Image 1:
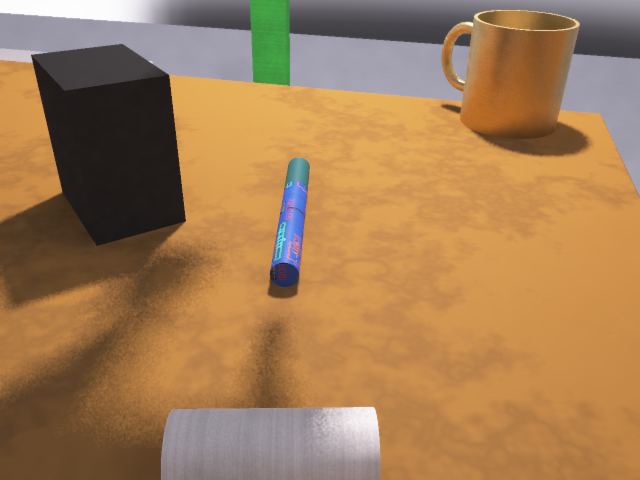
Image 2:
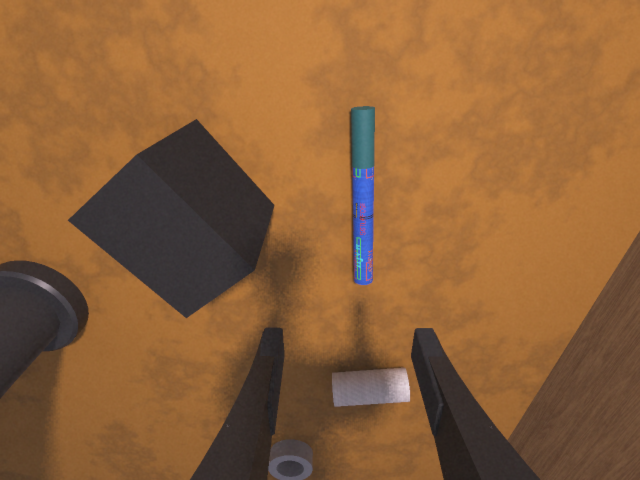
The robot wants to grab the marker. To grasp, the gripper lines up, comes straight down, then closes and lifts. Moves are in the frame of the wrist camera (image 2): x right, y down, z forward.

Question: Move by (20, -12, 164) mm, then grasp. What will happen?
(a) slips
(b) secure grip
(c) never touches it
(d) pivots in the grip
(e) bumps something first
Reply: b

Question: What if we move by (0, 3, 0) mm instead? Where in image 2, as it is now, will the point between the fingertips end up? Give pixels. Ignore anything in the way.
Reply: (348, 348)

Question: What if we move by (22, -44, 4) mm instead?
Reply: (398, 238)
